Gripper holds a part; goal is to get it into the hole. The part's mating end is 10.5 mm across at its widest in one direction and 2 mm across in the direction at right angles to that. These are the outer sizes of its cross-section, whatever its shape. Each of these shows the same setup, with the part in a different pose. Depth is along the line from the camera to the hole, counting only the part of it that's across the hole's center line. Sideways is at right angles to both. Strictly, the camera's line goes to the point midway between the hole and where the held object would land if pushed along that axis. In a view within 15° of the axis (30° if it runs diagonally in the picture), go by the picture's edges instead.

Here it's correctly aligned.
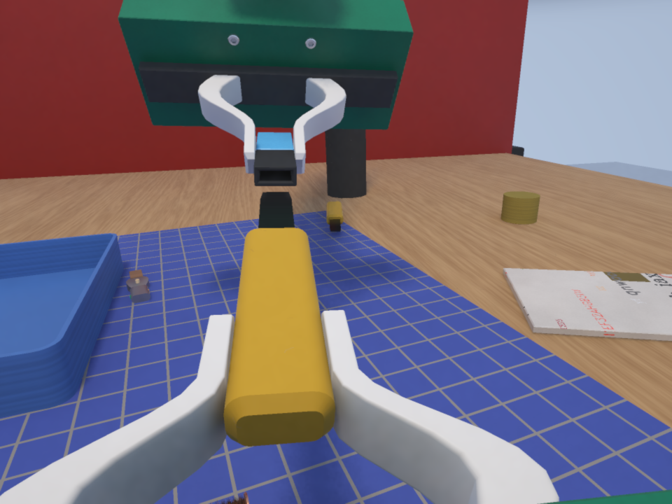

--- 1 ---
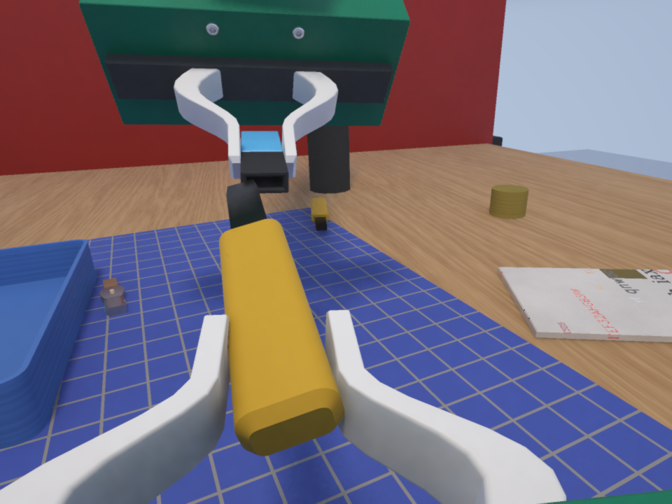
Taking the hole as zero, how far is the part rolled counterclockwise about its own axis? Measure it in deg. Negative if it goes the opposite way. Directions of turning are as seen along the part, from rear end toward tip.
14
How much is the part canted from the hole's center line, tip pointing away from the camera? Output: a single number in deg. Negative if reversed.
-2
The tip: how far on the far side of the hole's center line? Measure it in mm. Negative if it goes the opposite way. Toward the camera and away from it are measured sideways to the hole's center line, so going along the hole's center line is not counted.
-0.2
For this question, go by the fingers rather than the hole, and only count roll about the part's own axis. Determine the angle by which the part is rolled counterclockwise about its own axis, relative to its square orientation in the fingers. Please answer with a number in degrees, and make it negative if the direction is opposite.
14

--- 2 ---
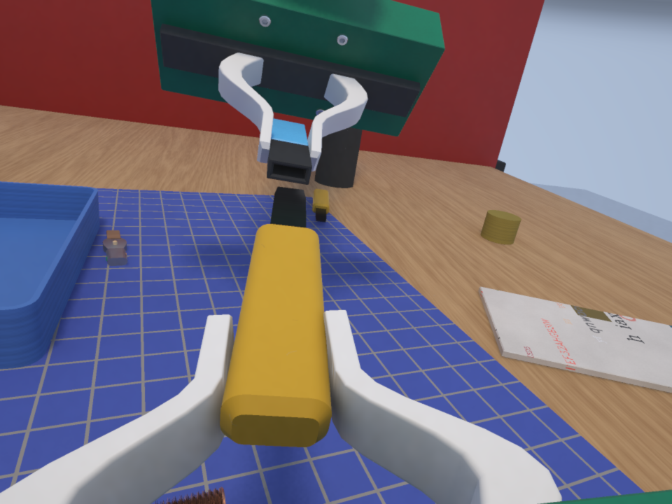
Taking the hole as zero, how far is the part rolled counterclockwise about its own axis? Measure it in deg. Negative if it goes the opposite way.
3
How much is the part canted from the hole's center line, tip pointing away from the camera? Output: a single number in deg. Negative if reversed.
3
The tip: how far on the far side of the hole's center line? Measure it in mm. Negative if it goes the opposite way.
0.0
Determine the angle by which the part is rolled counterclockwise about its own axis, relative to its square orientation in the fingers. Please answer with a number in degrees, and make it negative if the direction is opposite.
-6

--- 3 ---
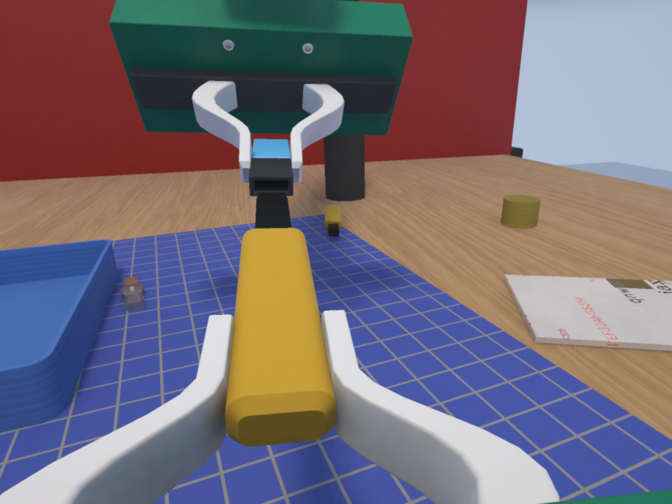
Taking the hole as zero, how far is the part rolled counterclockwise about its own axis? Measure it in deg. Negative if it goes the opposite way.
0
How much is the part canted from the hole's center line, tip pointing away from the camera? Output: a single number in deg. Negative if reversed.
0
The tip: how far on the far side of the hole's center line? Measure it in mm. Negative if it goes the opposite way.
-1.7
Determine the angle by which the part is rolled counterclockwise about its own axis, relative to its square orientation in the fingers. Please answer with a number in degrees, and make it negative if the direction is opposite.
0

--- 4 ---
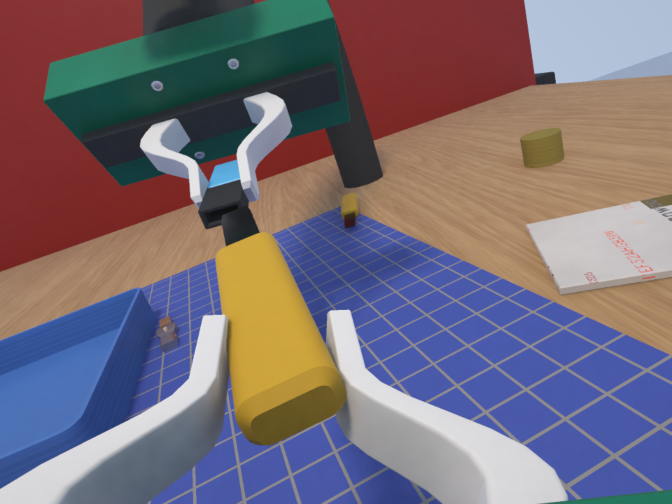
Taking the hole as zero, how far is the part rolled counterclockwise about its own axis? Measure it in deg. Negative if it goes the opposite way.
3
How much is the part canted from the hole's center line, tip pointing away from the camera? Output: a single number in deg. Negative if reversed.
7
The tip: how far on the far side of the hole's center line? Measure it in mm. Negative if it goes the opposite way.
-6.7
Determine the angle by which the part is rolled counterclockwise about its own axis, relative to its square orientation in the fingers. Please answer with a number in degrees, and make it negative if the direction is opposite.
20

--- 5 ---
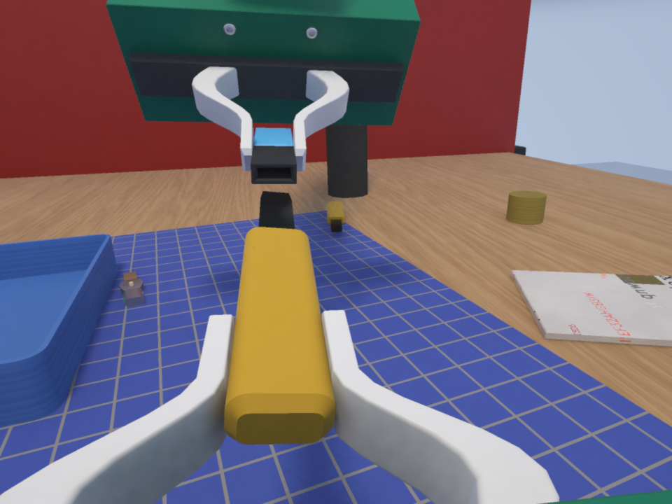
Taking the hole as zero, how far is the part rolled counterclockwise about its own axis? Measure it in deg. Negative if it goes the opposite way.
-5
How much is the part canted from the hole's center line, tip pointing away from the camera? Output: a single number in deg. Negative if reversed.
0
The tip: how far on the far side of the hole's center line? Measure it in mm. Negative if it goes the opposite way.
4.5
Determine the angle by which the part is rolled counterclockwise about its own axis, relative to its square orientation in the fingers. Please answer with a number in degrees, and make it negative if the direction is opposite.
-5

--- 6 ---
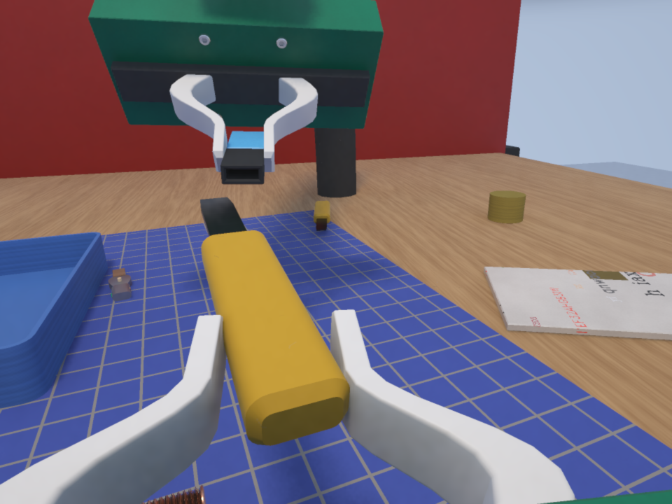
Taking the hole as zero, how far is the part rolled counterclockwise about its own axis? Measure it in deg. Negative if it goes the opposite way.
0
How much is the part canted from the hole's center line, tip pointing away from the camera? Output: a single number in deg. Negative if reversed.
5
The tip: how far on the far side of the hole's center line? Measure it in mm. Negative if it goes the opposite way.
3.1
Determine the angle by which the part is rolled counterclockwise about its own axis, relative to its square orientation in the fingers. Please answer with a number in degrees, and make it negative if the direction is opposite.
0

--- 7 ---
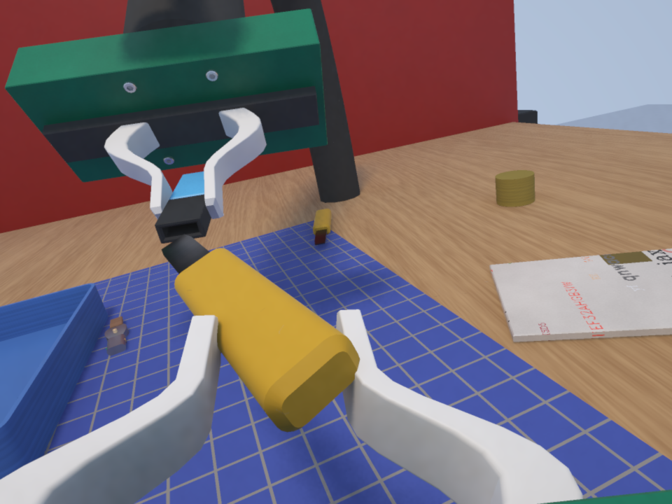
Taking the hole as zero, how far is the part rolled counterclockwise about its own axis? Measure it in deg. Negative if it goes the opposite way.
17
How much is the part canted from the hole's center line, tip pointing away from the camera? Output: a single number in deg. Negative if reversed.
22
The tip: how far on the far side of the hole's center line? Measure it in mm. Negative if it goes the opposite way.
-0.2
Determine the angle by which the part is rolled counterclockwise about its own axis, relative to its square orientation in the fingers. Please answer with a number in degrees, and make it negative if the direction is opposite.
29
